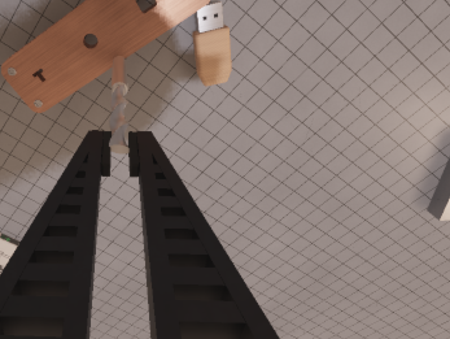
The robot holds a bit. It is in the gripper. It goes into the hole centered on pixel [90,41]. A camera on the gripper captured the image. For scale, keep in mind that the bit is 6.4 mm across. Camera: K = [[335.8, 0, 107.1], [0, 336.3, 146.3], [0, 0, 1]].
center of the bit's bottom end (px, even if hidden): (119, 62)
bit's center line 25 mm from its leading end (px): (119, 81)
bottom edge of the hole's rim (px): (90, 48)
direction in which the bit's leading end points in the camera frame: [0.03, -0.53, 0.85]
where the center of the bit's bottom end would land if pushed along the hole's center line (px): (119, 61)
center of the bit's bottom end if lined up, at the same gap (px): (90, 41)
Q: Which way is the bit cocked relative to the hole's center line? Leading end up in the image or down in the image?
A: up
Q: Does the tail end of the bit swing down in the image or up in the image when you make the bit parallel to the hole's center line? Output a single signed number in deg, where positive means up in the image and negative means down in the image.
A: 3
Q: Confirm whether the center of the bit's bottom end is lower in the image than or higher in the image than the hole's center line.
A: lower
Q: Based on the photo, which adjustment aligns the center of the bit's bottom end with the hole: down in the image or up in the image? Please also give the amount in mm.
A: 9.3 mm up
